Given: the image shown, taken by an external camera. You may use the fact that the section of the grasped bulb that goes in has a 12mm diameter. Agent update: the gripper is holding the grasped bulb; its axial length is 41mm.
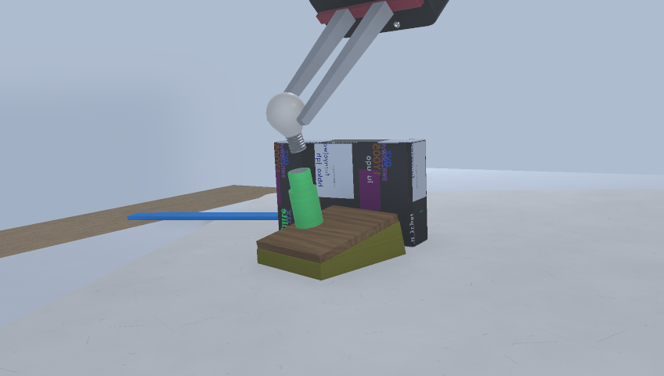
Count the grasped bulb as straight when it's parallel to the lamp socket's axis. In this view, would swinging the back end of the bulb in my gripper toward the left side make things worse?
Yes

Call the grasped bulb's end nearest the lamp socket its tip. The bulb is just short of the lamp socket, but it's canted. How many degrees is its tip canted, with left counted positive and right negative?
-7°

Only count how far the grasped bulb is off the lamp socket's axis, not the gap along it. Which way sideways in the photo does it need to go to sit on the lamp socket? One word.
left

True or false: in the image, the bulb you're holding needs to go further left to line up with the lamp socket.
True
